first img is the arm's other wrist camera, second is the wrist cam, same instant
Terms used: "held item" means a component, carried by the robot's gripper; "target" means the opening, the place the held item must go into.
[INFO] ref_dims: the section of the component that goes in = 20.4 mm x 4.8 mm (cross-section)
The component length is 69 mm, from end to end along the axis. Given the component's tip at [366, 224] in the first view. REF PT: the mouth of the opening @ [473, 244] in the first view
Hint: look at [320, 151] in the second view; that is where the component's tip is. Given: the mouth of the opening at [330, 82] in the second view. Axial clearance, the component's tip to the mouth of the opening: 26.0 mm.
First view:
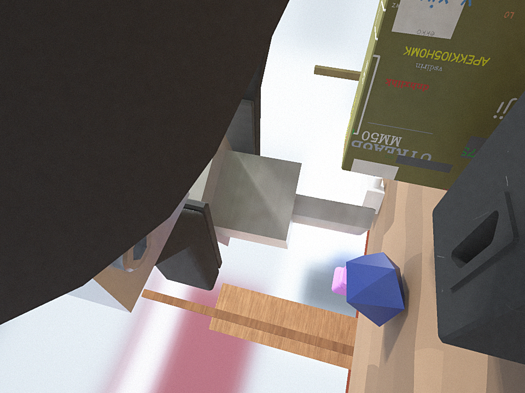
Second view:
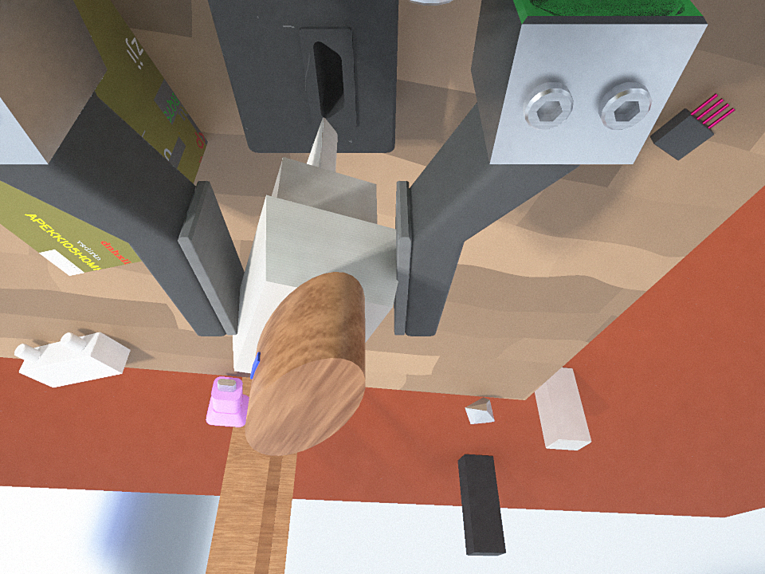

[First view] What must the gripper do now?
Roll the component 22 degrees anticlockwise, as seen from its rear end. Shift the component 0.9 mm toward the top of the picture and 3.2 mm toward the viewer. Then push it straight in.
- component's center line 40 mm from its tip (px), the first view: [226, 197]
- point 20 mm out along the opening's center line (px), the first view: [392, 226]
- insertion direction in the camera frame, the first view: [0.97, 0.21, -0.15]
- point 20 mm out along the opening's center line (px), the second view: [325, 126]
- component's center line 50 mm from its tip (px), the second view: [307, 320]
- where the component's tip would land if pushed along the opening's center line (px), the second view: [327, 92]
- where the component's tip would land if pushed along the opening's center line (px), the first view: [466, 246]
